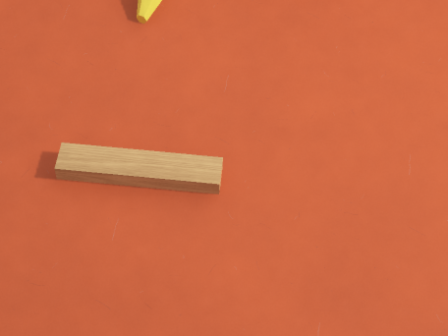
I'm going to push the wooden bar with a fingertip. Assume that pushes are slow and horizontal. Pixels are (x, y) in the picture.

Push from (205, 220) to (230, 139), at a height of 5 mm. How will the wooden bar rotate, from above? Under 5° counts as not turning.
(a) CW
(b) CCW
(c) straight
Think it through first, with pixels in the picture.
In the picture, it goes mostly up.
The center of mass is at (139, 168).
The push's line passes right of the center of mass.
Pushing up, right of the center of mass, turns it counterclockwise.
Answer: b
